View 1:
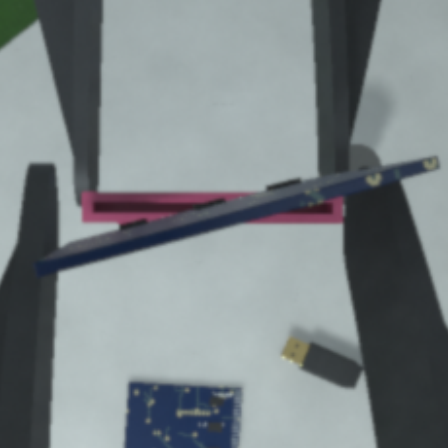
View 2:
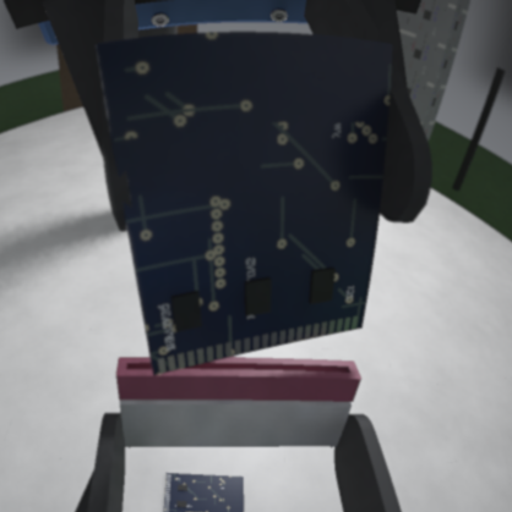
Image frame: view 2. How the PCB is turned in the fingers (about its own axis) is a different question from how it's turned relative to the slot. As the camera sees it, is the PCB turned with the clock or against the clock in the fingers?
against
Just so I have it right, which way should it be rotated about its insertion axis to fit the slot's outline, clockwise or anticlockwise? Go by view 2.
Clockwise
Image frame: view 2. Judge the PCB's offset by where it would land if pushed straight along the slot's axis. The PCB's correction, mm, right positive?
-4.2 mm
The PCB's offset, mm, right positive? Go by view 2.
4.2 mm
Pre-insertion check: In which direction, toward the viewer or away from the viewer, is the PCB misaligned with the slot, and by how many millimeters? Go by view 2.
Away from the viewer, 2.2 mm
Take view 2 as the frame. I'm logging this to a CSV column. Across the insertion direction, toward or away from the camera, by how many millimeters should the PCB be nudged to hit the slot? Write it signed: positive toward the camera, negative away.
2.2
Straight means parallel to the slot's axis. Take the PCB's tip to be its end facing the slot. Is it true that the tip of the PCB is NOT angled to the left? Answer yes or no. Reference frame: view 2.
yes
